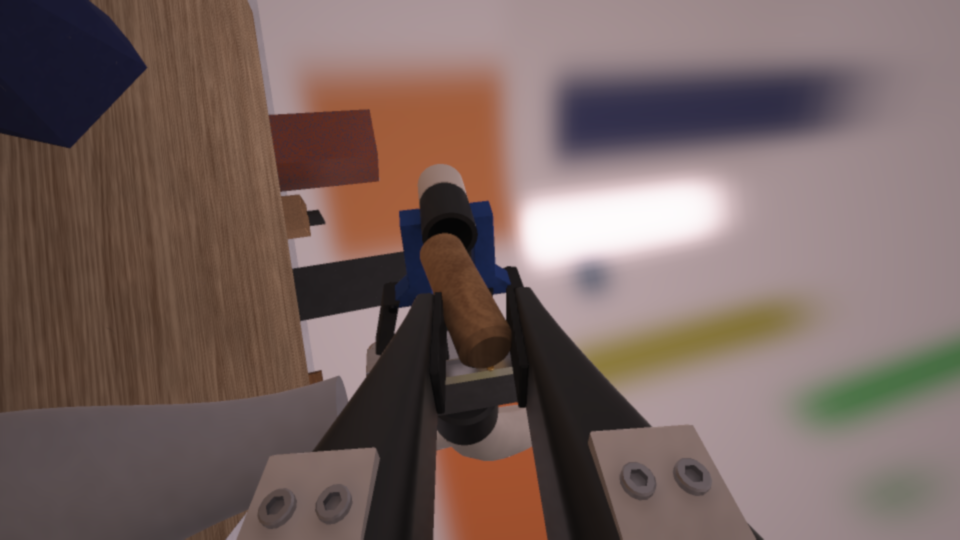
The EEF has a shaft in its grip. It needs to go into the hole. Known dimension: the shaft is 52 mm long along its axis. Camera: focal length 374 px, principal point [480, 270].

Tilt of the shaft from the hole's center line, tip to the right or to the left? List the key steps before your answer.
Tip at [440, 249]
50 mm back along its center line: [487, 347]
If it were straight, that would be at [455, 355]
The difference has a component of 32.3 px to the right
At about 3.64 px/mm, that's 32.3 / 3.64 = 8.9 mm
Its tail end leans asin(8.9 / 50) = 10° that way, so its tip points to the left
So: Left
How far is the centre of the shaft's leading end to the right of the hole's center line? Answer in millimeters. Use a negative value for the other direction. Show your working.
Tip at [440, 249], hole at [450, 237]
Gap along the axis ≈ 4.3 mm
Pushed straight in, it lands at [439, 243]
Its miss has a component of 11.6 px to the left
Scale that way ≈ 2.62 px/mm
Offset = 11.6 / 2.62 = 4.4 mm
So: -4.4
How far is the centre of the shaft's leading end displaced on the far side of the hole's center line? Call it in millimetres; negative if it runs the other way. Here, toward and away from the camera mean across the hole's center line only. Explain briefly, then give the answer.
Tip at [440, 249], hole at [450, 237]
Gap along the axis ≈ 4.3 mm
Pushed straight in, it lands at [439, 243]
Its miss has a component of 4.5 px further from the camera
Scale that way ≈ 2.16 px/mm
Offset = 4.5 / 2.16 = 2.1 mm
So: +2.1
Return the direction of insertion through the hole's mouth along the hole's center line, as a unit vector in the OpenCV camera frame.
[-0.16, -0.62, 0.77]
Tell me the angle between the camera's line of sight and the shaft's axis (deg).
37 degrees
